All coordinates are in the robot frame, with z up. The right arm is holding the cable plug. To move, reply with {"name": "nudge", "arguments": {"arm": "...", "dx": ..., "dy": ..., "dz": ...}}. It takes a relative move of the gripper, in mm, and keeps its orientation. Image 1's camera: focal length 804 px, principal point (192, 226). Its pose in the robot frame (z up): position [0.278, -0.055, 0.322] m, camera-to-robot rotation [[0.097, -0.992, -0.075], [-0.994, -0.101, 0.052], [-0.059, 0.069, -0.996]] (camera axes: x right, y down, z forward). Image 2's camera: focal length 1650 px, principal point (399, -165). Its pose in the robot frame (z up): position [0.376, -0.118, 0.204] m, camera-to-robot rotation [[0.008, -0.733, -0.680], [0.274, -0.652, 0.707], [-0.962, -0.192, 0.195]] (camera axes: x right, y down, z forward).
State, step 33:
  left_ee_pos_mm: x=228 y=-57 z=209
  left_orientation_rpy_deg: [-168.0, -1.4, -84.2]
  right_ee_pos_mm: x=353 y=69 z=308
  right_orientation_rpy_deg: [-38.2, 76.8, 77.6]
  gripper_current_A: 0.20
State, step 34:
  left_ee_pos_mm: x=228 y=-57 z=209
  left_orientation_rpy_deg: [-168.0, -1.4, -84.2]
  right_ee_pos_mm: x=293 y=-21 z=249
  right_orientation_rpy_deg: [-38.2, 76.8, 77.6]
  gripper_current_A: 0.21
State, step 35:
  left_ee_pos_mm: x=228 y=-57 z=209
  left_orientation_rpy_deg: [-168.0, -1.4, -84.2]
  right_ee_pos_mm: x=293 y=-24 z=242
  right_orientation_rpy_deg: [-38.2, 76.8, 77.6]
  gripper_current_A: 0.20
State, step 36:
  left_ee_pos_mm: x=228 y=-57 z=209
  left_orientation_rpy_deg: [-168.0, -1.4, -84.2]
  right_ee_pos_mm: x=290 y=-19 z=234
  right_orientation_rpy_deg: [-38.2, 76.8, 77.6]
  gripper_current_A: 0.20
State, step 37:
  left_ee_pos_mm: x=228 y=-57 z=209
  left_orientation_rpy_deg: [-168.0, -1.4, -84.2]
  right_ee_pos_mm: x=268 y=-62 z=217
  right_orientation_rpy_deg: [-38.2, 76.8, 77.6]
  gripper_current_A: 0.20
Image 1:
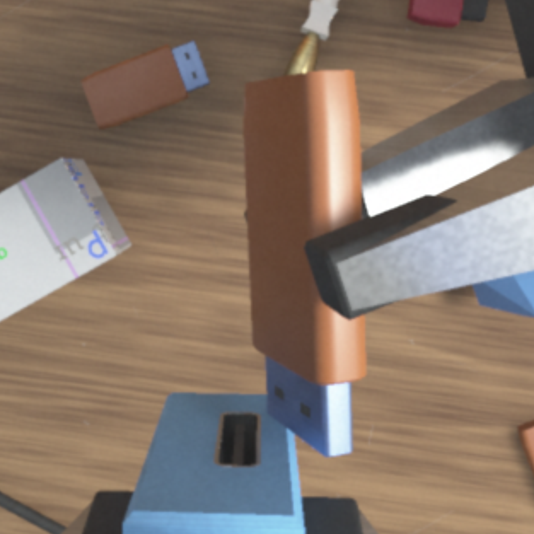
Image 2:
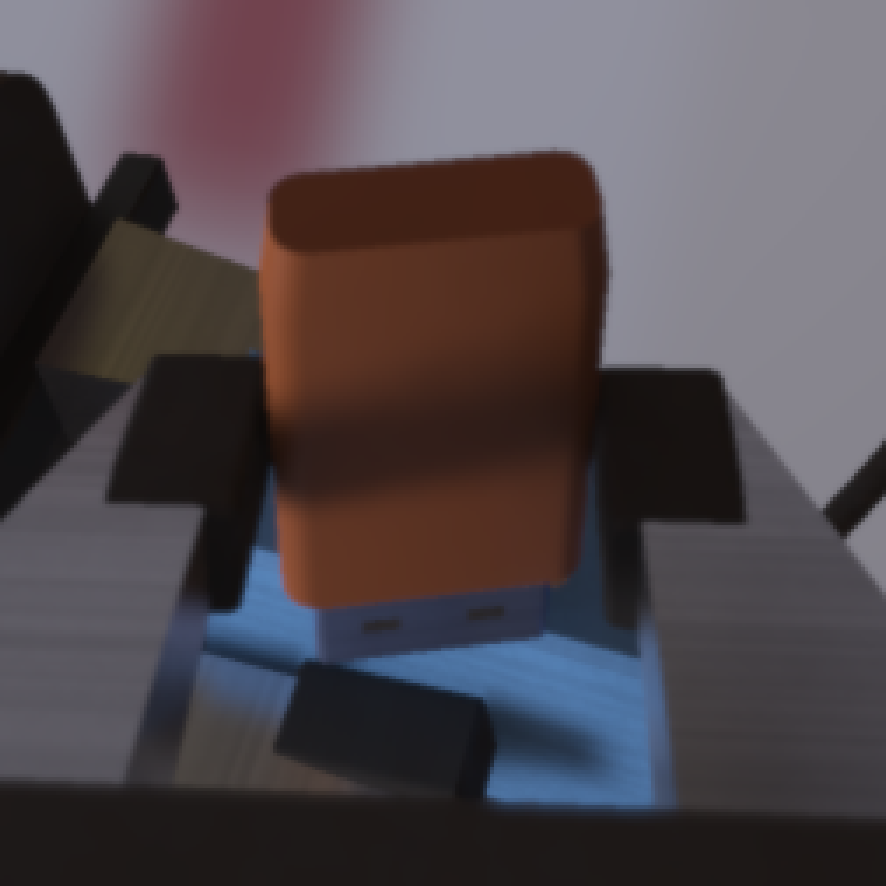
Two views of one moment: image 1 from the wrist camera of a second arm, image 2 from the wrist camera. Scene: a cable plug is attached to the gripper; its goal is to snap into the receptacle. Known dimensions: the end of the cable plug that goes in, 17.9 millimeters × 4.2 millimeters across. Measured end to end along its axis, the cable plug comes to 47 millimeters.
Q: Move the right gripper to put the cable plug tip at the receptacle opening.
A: {"name": "nudge", "arguments": {"arm": "right", "dx": -2, "dy": 9, "dz": 0}}
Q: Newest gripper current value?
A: 0.20 A
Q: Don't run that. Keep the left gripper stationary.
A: {"name": "nudge", "arguments": {"arm": "left", "dx": 0, "dy": 0, "dz": 0}}
